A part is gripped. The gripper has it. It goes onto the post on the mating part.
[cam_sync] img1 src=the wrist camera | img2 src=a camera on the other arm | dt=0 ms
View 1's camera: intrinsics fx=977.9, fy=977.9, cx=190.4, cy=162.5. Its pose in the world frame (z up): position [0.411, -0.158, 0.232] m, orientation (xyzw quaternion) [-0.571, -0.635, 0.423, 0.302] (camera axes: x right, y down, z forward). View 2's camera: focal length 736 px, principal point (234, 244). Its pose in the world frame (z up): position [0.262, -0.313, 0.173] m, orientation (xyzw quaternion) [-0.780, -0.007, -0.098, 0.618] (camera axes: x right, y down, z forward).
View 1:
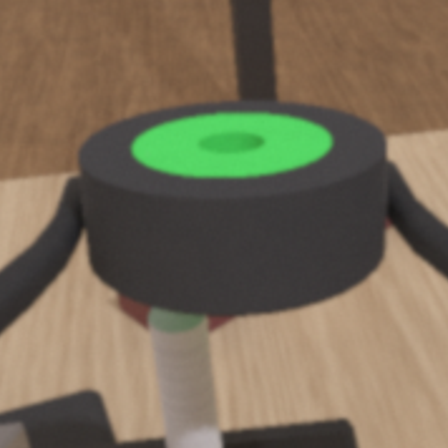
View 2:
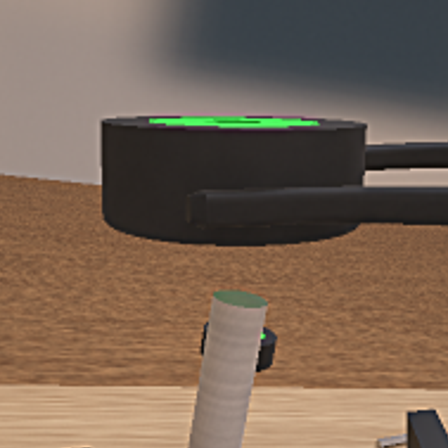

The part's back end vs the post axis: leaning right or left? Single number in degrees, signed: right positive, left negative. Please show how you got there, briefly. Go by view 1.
Lower end at (235, 248)
10 mm back along its center line: (233, 190)
If it were straight, that would be at (230, 194)
The difference has a component of 3.4 px right
At about 6.41 px/mm, that's 3.4 / 6.41 = 0.5 mm
Its back end leans asin(0.5 / 10) = 3° that way, so its lower end points left
So: 3

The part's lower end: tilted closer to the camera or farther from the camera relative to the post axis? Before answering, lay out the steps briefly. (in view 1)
If it were straight, the part would be seen about 57° from end-on
It's seen about 66° from end-on
Its back end leans 66 - 57 = 9° farther from the camera, so its lower end points closer to the camera
So: closer

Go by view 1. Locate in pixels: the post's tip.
(177, 315)

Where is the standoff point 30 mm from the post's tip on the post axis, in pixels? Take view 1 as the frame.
(156, 154)

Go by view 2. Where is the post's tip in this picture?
(240, 298)

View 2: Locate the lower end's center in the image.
(232, 219)

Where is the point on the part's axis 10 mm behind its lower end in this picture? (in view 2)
(233, 165)

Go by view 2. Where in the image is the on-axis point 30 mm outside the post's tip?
(270, 127)

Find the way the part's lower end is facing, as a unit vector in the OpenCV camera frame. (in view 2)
[-0.01, 0.98, 0.21]

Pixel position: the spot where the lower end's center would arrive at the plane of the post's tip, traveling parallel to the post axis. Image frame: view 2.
(222, 280)

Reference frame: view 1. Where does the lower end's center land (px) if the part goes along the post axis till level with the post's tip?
(241, 308)

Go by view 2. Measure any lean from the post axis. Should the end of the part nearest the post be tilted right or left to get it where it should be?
left
